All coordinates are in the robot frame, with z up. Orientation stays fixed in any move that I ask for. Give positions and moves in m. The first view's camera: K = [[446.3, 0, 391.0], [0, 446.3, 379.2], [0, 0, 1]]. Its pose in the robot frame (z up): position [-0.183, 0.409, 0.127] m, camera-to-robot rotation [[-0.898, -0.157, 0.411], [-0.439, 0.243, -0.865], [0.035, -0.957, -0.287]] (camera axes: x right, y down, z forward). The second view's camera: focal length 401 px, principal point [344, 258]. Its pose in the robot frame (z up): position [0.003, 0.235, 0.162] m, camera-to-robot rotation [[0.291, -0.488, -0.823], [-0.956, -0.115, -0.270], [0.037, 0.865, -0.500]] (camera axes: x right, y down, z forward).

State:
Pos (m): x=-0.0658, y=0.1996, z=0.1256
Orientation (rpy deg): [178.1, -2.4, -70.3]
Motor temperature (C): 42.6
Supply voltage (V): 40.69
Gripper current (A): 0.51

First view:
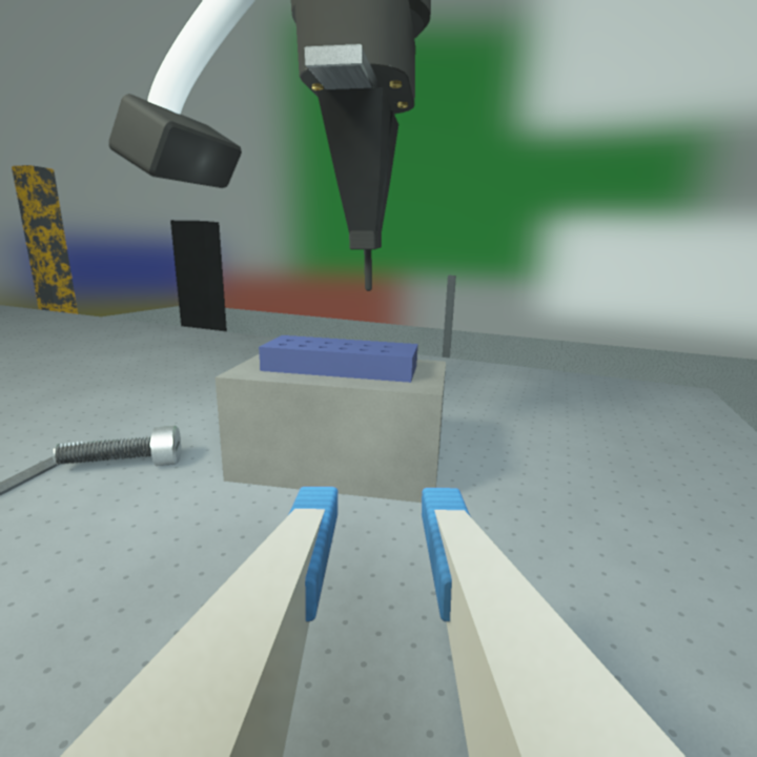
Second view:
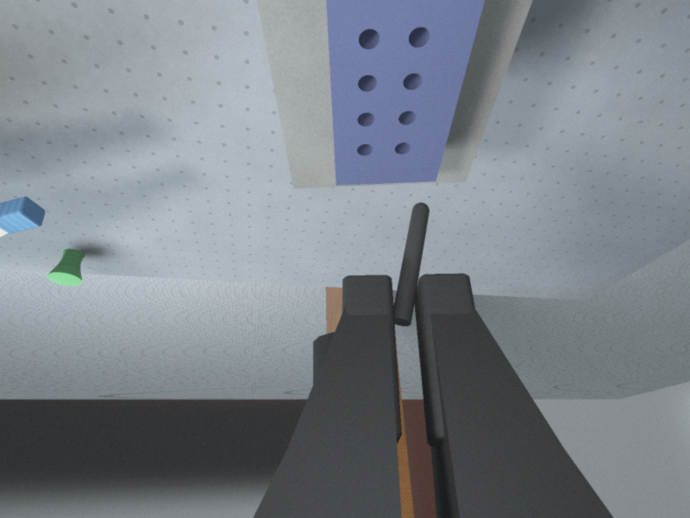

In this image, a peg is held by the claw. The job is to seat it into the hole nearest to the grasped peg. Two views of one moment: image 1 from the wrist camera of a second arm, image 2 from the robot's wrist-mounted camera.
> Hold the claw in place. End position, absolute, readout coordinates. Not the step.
x=-0.0658, y=0.1996, z=0.1256
